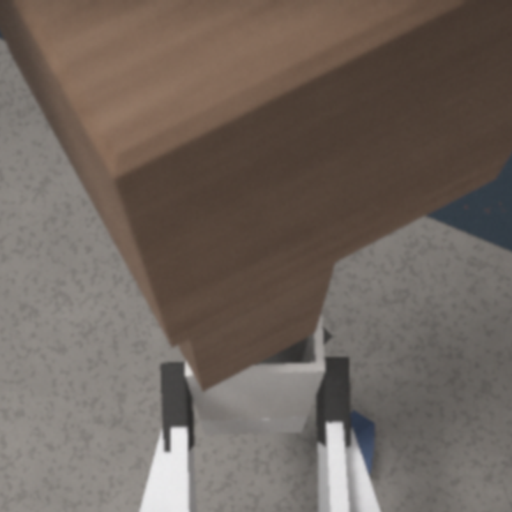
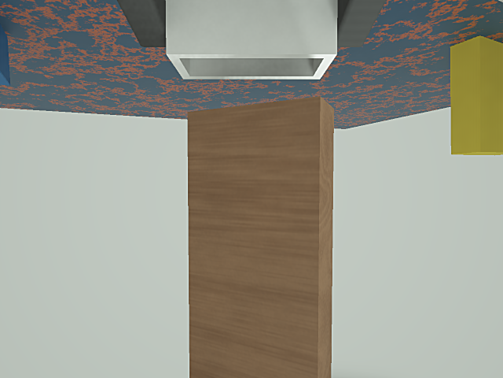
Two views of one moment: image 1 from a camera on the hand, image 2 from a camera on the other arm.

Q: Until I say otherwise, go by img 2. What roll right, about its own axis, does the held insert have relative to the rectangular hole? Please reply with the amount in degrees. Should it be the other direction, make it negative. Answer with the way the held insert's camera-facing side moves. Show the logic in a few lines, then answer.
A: Across its tip, its midline runs from (202,116) to (327,102)
Matched to the rectangular hole, that would run from (190,110) to (327,110)
So it's rolled about 27° left
=> -27

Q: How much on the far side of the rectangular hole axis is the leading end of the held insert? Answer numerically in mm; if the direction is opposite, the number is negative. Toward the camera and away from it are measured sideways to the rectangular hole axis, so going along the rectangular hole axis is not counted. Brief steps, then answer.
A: Img 2: tip at (258,110), rectangular hole at (251,67)
Img 1: tip at (248,341), rectangular hole at (254,342)
Let g be the gap along the axis, d the offset away from img 2's camera, and s the offset to the right in img 2
s ≈ 1.8 mm
In img 2 it looks 9.7 mm out along the axis: 0.95 g + 0.33 d = 9.7
In img 1 it looks 0.3 mm out along the axis: 0.31 g + 0.95 d - 0.06 s = 0.3
Solving: g = 11.3 mm, d = -3.3 mm
=> -3.3

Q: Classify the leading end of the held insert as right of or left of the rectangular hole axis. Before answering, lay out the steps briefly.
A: Tip at (258,110), rectangular hole at (251,67)
Gap along the axis ≈ 11.4 mm
Pushed straight in, it lands at (258,63)
Its miss has a component of 7.4 px right
Scale that way ≈ 4.0 px/mm
Offset = 7.4 / 4.0 = 1.8 mm
=> Right
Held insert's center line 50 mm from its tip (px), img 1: (247,260)
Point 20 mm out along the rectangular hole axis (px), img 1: (254,317)
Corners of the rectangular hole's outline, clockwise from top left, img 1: (193,322), (313,318), (316,363), (193,367)
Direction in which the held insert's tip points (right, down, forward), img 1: [0.03, 0.19, 0.98]
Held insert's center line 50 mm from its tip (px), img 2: (258,310)
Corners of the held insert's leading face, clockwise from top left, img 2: (187,112), (320,96), (334,108), (215,120)
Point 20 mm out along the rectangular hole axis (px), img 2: (251,146)
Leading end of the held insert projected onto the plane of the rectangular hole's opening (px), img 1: (248,354)
